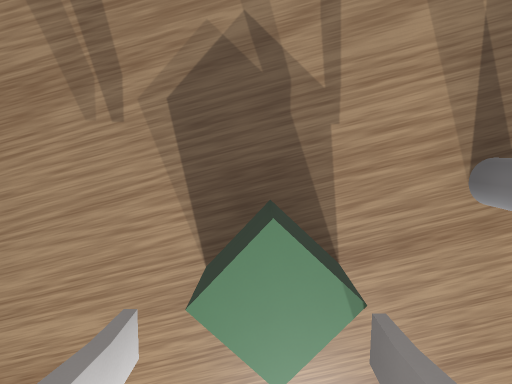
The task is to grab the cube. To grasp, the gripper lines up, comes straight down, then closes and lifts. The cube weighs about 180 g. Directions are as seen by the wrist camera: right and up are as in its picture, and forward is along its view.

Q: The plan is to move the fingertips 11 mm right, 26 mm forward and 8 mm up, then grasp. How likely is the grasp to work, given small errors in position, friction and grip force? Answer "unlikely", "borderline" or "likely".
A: likely

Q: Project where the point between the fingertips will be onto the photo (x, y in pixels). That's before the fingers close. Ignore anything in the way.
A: (274, 301)
